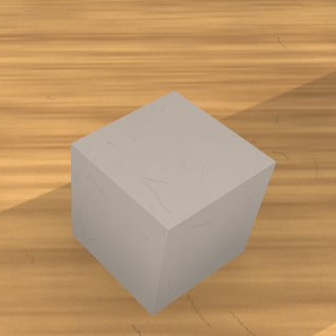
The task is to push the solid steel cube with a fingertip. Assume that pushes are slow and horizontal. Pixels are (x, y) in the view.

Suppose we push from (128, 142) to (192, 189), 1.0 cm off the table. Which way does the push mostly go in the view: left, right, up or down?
right

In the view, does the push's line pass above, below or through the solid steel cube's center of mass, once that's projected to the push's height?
Above it

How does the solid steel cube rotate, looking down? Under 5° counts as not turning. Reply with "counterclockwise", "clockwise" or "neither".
clockwise
